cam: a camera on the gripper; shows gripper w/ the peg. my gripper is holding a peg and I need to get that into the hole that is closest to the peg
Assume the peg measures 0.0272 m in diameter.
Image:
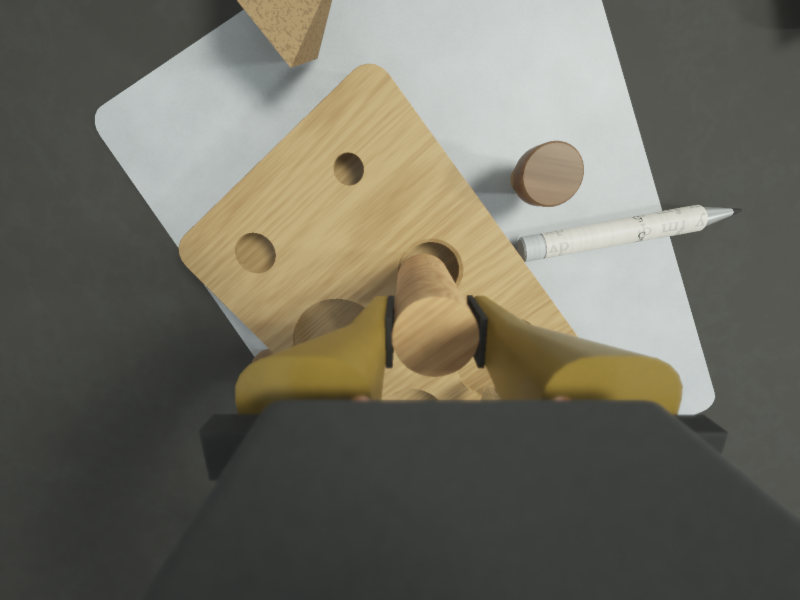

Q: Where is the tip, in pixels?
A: x=422, y=279
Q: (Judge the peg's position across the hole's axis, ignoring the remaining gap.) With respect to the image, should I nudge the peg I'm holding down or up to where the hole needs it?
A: up
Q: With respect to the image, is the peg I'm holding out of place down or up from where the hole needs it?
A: down
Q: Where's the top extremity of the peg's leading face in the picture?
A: x=423, y=253
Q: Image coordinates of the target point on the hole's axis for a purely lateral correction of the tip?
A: x=430, y=272
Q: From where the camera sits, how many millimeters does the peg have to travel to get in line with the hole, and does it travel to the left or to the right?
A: 4 mm, to the right
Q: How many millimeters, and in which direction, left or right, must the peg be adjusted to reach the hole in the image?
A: 4 mm, right
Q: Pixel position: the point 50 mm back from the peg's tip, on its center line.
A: x=429, y=308
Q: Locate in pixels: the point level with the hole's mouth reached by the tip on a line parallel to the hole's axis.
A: x=422, y=277
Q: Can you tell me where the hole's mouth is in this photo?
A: x=430, y=271
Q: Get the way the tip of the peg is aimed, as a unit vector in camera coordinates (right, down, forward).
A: [0.01, -0.29, 0.96]
